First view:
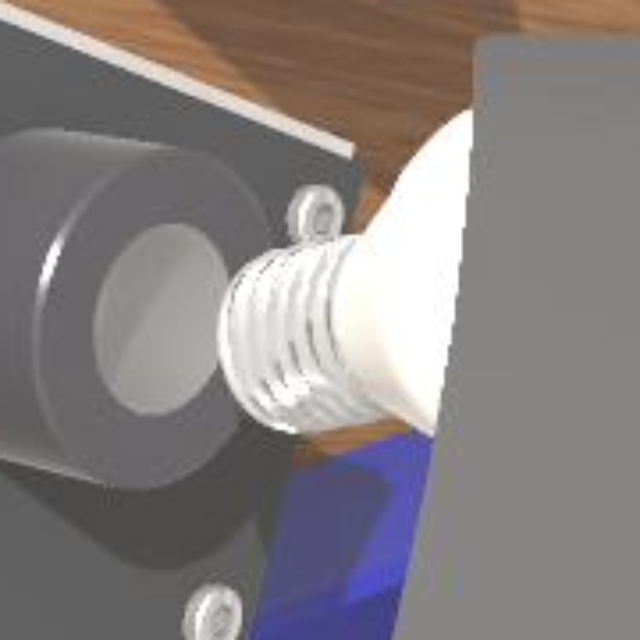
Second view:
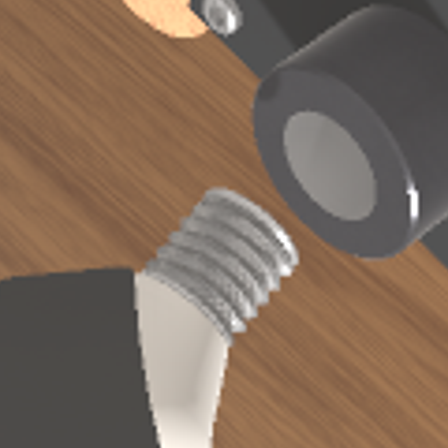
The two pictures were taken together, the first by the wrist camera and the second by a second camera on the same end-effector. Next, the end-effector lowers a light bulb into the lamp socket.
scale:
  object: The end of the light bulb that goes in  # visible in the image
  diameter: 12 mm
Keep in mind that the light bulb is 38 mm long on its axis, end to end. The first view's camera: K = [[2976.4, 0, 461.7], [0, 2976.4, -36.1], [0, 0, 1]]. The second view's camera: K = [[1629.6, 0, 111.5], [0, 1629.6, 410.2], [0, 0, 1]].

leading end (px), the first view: [284, 342]
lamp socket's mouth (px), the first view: [164, 319]
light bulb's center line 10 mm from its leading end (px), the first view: [387, 322]
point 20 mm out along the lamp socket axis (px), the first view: [389, 363]
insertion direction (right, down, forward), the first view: [-0.77, -0.06, 0.64]
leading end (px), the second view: [253, 225]
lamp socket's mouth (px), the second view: [329, 166]
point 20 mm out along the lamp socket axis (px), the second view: [189, 269]
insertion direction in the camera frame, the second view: [0.74, -0.56, 0.38]
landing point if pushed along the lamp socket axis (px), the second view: [331, 168]
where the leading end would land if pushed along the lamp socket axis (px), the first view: [160, 318]

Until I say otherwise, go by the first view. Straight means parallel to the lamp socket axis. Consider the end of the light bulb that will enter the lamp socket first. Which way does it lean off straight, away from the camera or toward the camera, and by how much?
Away from the camera, 9.6°
